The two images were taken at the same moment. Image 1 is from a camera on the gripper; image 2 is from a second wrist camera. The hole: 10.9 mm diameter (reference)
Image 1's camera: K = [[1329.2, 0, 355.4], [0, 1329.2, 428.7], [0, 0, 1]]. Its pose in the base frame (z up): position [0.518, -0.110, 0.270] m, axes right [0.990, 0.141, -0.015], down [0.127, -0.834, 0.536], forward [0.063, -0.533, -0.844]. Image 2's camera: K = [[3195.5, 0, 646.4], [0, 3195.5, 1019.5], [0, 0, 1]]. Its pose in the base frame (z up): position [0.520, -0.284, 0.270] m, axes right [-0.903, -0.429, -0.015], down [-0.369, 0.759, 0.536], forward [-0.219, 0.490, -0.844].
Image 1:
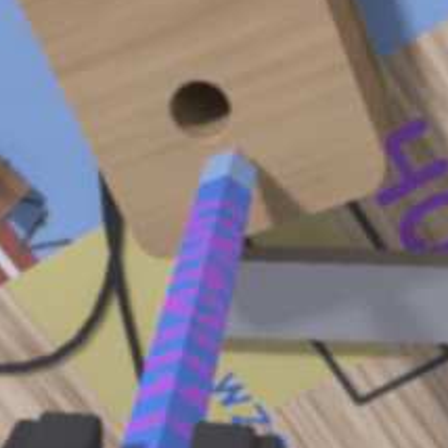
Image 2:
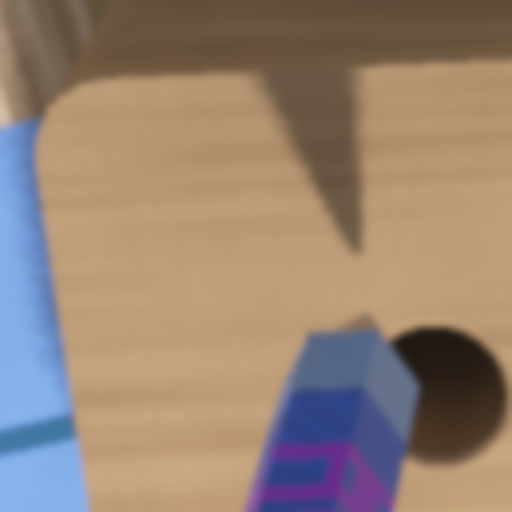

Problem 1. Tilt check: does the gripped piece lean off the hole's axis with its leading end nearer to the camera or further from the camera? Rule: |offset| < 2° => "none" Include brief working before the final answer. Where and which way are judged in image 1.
Leading end at (237, 148)
50 mm back along its center line: (207, 269)
If it were straight, that would be at (207, 269)
The difference has a component of 0.0 px further from the camera
At about 6.05 px/mm, that's 0.0 / 6.05 = 0.0 mm
Its tail end leans asin(0.0 / 50) = 0° that way
=> none
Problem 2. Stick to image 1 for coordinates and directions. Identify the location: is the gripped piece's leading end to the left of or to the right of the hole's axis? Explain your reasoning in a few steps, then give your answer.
Leading end at (237, 148), hole at (201, 111)
Gap along the axis ≈ 3.7 mm
Pushed straight in, it lands at (239, 141)
Its miss has a component of 45.0 px to the right
Scale that way ≈ 5.58 px/mm
Offset = 45.0 / 5.58 = 8.1 mm
=> right
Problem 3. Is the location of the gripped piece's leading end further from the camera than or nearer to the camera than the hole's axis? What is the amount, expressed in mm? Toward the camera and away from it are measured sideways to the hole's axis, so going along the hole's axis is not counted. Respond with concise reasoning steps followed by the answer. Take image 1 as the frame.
Image 1: leading end at (237, 148), hole at (201, 111)
Image 2: leading end at (366, 320), hole at (436, 394)
Let g be the gap along the axis, d the offset away from image 1's camera, and s the offset to the right in image 1
s ≈ 8.1 mm
In image 1 it looks 3.9 mm out along the axis: 0.35 g + 0.94 d - 0.04 s = 3.9
In image 2 it looks -4.3 mm out along the axis: 0.37 g - 0.85 d - 0.37 s = -4.3
Solving: g = 3.7 mm, d = 3.1 mm
=> further, 3.1 mm
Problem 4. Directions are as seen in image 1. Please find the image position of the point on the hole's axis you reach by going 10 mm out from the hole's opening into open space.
(194, 130)
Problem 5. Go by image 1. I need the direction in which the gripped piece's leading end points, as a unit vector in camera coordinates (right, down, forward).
[0.01, -0.54, 0.84]
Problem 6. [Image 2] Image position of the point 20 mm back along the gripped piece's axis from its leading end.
(341, 421)
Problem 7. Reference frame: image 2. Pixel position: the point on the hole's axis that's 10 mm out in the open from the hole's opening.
(426, 444)
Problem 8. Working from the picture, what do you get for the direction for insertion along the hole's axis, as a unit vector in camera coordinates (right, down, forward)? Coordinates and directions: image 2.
[0.01, -0.54, 0.84]
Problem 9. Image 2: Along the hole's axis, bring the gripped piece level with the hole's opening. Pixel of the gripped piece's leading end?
(371, 303)
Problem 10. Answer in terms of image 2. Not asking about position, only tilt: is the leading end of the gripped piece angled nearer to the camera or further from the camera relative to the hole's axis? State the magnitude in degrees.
0°
